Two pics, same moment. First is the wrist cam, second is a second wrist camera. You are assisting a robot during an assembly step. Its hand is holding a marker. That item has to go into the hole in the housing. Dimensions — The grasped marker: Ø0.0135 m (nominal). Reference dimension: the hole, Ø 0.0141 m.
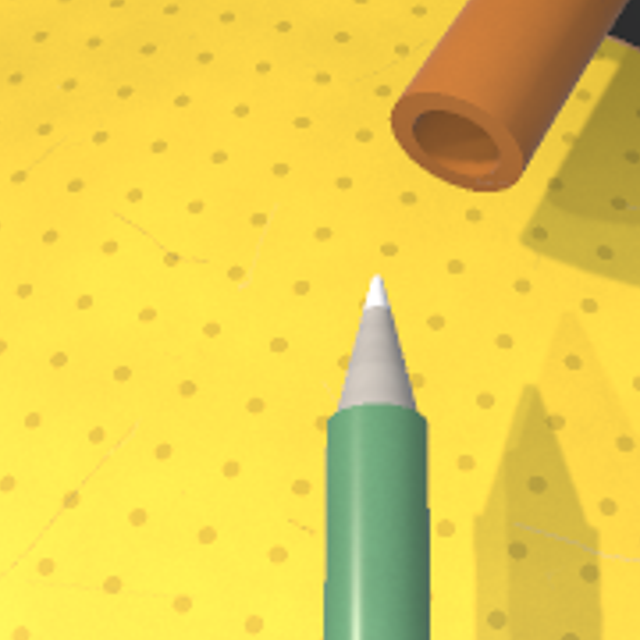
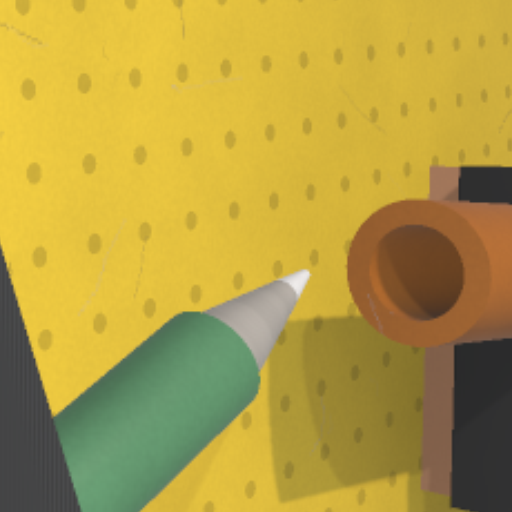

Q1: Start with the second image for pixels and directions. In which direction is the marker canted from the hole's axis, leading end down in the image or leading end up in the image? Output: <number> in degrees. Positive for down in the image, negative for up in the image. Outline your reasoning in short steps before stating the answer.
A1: Leading end at [305, 273]
50 mm back along its center line: [74, 483]
If it were straight, that would be at [51, 279]
The difference has a component of 208.3 px down in the image
At about 9.48 px/mm, that's 208.3 / 9.48 = 22.0 mm
Its back end leans asin(22.0 / 50) = 26° that way, so its leading end points up in the image
Answer: -26
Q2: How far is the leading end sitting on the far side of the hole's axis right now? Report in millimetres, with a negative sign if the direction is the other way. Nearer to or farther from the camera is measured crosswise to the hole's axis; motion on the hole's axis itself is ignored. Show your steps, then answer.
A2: The second image: leading end at [305, 273], hole at [415, 272]
The first image: leading end at [377, 278], hole at [456, 143]
Let g be the gap along the axis, d the offset away from the second image's camera, and s the offset downward in the second image
s ≈ -0.2 mm
In the second image it looks 13.4 mm out along the axis: 0.44 g + 0.9 d = 13.4
In the first image it looks 22.3 mm out along the axis: 0.81 g + 0.54 d - 0.22 s = 22.3
Solving: g = 26.0 mm, d = 2.2 mm
Answer: +2.2
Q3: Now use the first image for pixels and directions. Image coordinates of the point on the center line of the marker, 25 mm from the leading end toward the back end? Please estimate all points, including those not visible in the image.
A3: [377, 437]
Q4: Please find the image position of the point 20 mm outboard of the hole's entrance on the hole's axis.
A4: [396, 239]
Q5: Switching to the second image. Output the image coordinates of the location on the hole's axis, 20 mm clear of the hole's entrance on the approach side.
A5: [344, 274]
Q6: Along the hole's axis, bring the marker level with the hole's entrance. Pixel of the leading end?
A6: [400, 271]
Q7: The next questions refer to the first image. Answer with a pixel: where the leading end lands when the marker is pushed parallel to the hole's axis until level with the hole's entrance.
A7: [455, 152]
